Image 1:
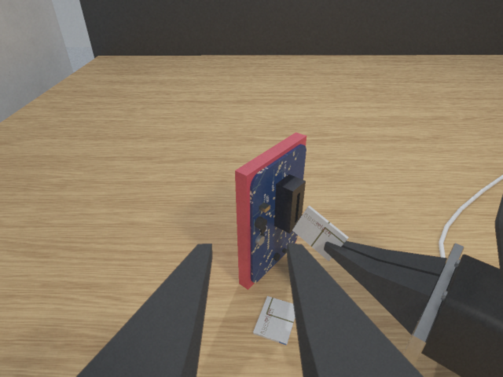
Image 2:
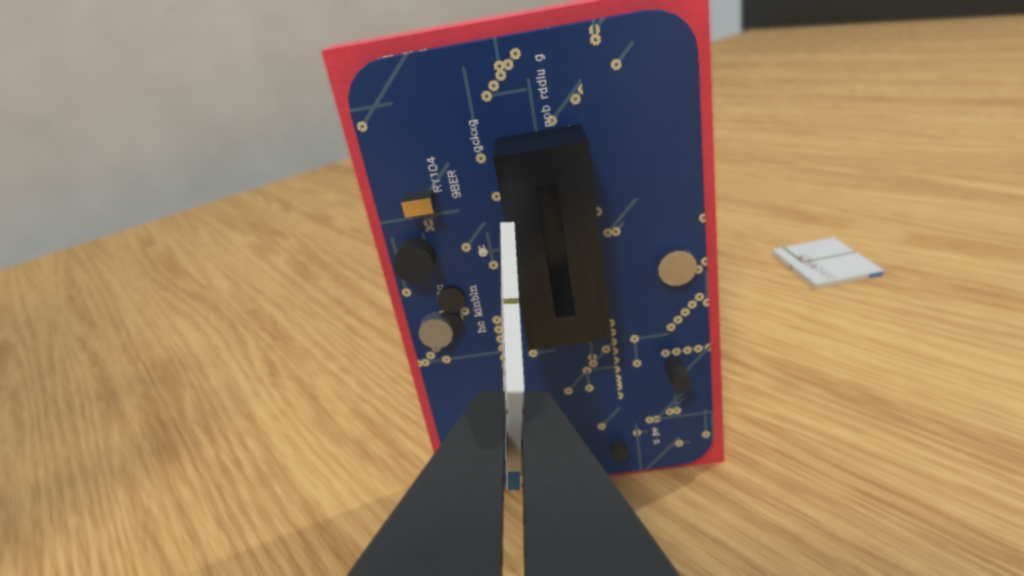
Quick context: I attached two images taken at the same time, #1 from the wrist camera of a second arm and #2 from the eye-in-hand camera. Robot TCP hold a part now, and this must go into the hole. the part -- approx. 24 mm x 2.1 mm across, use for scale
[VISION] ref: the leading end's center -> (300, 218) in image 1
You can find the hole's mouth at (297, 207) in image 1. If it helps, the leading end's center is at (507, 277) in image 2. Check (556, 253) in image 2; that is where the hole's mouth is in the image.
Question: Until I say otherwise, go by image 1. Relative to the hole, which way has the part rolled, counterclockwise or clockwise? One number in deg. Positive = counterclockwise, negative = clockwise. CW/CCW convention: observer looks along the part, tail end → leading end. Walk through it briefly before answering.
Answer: Across its leading end, its midline runs from (292, 229) to (308, 206)
Matched to the hole, that would run from (294, 228) to (306, 207)
So it's rolled about 10° clockwise
So: -10
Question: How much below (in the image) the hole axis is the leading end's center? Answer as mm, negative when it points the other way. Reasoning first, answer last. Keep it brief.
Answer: Leading end at (300, 218), hole at (297, 207)
Gap along the axis ≈ 7.9 mm
Pushed straight in, it lands at (290, 213)
Its miss has a component of 7.9 px toward the bottom of the picture
Scale that way ≈ 1.43 px/mm
Offset = 7.9 / 1.43 = 5.5 mm
So: 5.5
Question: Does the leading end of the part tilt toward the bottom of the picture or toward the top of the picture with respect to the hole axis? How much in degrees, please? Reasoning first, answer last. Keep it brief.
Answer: Leading end at (300, 218)
20 mm back along its center line: (323, 237)
If it were straight, that would be at (326, 230)
The difference has a component of 7.7 px toward the bottom of the picture
At about 1.53 px/mm, that's 7.7 / 1.53 = 5.0 mm
Its tail end leans asin(5.0 / 20) = 14° that way, so its leading end points toward the top of the picture
So: 14 degrees up
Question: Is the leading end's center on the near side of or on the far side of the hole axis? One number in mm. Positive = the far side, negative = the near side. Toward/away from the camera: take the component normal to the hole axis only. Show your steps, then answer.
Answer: Image 1: leading end at (300, 218), hole at (297, 207)
Image 2: leading end at (507, 277), hole at (556, 253)
Let g be the gap along the axis, d the offset away from image 1's camera, and s the offset downward in image 1
s ≈ 5.5 mm
In image 1 it looks 4.7 mm out along the axis: 0.92 g + 0.39 d = 4.7
In image 2 it looks -8.6 mm across the axis (right is positive): 0.73 d - 0.68 s = -8.6
Solving: g = 7.9 mm, d = -6.7 mm
So: -6.7
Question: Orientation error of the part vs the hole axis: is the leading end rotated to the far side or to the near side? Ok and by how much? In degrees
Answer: 12 degrees to the near side
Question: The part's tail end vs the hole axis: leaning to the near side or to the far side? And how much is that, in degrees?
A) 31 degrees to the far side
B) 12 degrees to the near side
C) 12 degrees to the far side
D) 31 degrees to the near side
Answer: C
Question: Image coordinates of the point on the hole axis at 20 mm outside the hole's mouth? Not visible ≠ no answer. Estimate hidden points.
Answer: (322, 219)
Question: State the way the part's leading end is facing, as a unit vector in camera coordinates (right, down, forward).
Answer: [-0.72, -0.62, 0.31]
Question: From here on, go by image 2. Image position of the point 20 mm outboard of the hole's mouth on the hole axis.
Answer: (564, 306)
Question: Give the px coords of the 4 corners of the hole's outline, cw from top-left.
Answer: (534, 186), (557, 182), (575, 315), (555, 318)
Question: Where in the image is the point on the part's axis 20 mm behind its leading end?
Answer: (511, 373)
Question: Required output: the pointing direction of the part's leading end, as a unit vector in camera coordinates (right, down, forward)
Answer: [-0.04, -0.70, 0.71]
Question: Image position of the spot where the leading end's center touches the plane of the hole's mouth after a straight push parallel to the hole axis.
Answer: (507, 258)
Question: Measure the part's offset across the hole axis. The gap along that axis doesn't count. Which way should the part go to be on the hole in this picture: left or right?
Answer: right
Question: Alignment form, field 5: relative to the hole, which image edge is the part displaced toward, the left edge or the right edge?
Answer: Left edge
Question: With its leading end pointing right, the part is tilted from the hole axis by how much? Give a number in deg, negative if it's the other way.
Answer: -1
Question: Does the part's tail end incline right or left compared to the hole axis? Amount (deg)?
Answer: 1 degree right
